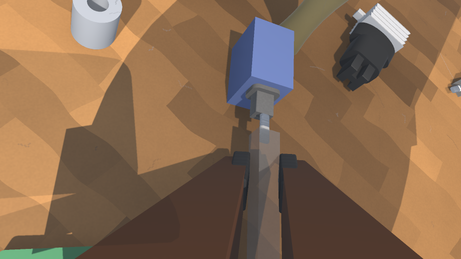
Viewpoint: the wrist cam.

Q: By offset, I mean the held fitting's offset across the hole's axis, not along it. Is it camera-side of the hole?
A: Yes.
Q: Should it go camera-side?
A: No.
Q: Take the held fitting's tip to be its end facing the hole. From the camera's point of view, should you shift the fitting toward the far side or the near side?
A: The far side
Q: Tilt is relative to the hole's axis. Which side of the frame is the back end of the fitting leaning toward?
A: Right
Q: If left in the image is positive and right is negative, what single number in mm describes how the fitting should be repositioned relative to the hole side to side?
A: +1.1 mm
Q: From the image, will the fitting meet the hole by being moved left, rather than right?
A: Yes
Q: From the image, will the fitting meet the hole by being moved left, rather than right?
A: Yes
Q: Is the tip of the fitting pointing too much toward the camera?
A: No
